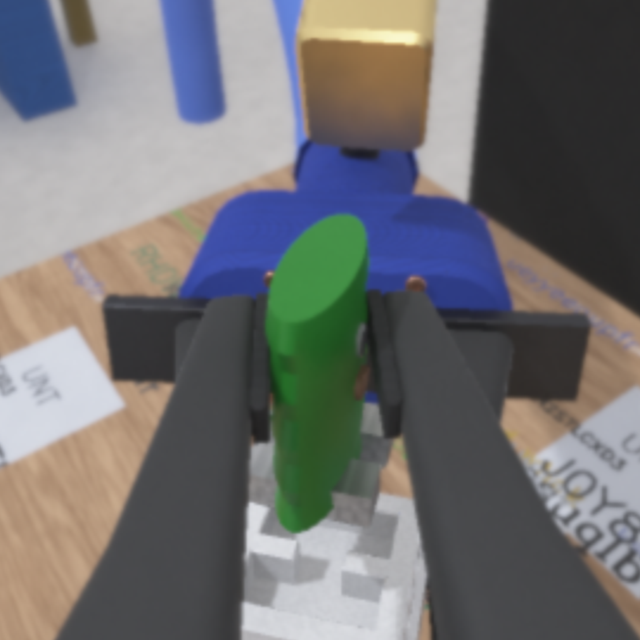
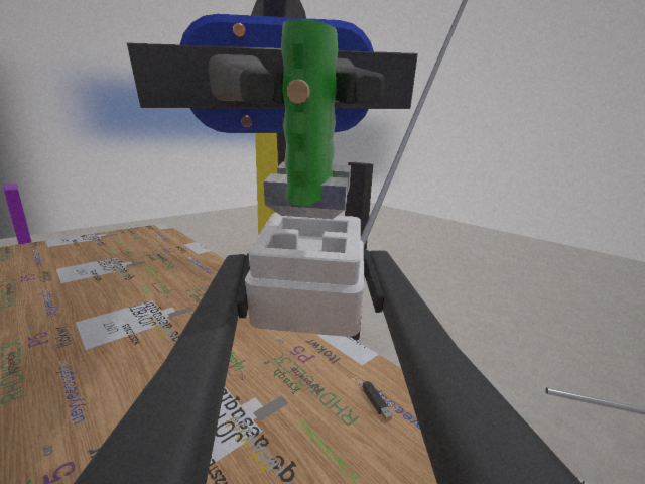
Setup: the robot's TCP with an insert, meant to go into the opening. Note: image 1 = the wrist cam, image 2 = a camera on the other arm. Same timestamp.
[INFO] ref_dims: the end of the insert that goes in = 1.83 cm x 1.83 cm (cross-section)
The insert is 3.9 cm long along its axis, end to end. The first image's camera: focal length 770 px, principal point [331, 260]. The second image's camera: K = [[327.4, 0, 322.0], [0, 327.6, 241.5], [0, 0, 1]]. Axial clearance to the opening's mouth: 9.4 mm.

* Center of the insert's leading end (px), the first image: [322, 484]
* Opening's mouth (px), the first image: [320, 553]
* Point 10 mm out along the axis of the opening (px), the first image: [319, 507]
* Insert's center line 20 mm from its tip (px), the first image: [321, 379]
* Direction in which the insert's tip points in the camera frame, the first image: [0.00, 0.86, 0.51]
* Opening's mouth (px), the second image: [310, 232]
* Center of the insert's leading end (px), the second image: [310, 208]
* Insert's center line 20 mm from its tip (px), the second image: [311, 125]
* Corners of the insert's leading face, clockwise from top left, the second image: [292, 198], [337, 201], [332, 219], [281, 215]
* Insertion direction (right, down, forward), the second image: [-0.02, 0.89, 0.46]
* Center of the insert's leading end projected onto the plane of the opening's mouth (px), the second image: [310, 240]
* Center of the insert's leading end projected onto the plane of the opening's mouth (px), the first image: [323, 527]
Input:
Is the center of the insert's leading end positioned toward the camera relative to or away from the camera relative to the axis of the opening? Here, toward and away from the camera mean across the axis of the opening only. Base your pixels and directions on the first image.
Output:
Away
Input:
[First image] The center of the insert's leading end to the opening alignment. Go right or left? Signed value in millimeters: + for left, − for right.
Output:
1
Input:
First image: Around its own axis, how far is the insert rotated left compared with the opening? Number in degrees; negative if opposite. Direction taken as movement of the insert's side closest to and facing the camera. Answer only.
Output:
2
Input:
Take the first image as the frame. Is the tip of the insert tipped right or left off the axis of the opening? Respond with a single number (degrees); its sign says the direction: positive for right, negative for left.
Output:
0
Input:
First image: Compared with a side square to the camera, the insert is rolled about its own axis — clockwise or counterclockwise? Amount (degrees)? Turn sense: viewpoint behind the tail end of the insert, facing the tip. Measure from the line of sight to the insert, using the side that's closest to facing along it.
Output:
16° clockwise
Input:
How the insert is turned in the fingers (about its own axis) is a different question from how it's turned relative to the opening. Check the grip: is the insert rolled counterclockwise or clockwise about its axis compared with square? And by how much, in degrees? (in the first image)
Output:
18° clockwise
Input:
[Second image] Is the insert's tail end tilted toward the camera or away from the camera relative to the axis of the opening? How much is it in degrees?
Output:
0°
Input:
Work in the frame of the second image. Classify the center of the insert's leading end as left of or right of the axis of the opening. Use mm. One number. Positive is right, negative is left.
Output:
0
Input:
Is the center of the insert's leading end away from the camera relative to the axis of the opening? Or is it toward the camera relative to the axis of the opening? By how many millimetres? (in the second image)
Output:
5 mm toward
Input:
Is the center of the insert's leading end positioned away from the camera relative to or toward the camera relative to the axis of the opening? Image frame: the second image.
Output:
Toward
